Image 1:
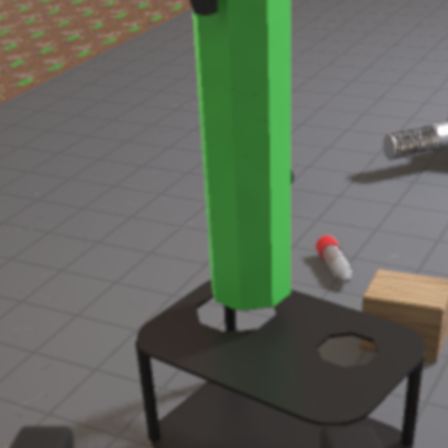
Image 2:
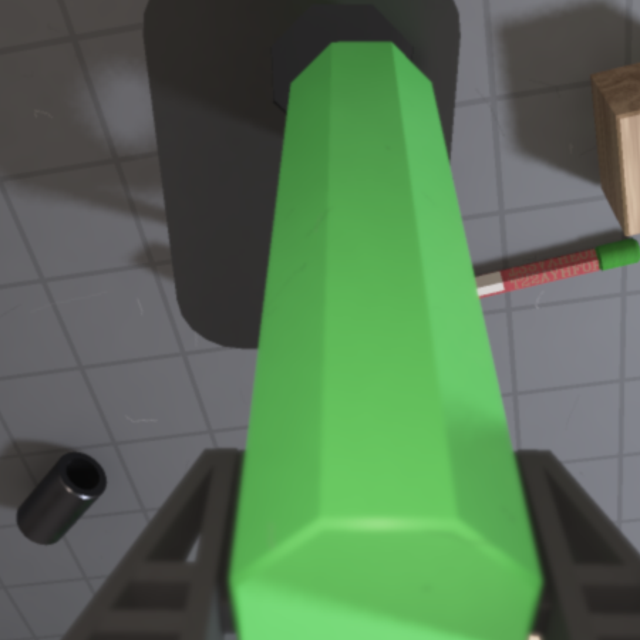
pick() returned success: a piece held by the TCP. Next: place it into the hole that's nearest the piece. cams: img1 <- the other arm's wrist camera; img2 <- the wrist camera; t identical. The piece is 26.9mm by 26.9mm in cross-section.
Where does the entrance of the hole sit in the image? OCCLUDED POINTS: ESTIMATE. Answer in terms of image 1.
x=236, y=309
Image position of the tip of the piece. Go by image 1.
x=250, y=291
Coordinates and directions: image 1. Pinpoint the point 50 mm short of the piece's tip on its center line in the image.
x=245, y=157
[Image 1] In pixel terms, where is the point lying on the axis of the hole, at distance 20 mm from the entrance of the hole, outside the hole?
x=233, y=261
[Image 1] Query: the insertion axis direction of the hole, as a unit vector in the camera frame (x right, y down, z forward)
[0.06, 0.78, 0.62]
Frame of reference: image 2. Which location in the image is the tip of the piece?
x=360, y=109
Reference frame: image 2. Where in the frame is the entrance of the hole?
x=341, y=75
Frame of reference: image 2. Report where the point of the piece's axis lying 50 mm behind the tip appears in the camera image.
x=366, y=240
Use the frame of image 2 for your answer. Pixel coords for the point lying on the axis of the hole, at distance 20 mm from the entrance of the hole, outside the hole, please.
x=341, y=115
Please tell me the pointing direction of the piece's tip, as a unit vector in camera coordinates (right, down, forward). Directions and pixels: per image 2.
[0.02, -0.59, 0.81]
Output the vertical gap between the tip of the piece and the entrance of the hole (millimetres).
7 mm
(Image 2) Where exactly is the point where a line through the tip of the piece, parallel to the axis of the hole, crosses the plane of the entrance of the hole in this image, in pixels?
x=359, y=94
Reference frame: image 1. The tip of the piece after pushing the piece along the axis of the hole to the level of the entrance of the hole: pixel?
x=251, y=308
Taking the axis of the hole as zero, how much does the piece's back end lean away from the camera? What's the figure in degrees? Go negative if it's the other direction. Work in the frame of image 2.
0
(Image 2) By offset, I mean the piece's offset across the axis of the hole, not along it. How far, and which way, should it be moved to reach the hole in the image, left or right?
4 mm left
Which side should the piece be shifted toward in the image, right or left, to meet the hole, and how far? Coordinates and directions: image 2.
Left, 4 mm
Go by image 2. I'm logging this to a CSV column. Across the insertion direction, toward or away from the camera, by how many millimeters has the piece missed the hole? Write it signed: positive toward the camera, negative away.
-4
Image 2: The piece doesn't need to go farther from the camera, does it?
No, it doesn't.
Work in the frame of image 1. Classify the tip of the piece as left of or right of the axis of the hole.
right
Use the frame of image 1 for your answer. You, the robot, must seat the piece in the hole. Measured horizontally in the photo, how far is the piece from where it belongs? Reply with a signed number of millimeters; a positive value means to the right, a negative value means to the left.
+6 mm
